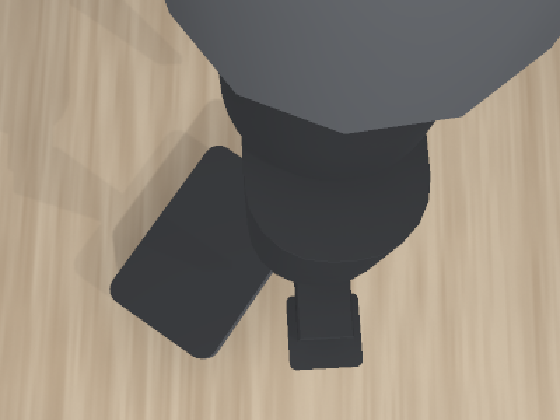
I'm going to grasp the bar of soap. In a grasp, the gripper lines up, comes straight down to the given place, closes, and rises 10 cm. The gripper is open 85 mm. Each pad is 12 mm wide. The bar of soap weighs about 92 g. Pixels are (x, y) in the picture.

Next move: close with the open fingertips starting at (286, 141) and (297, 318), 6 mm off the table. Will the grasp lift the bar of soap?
No.
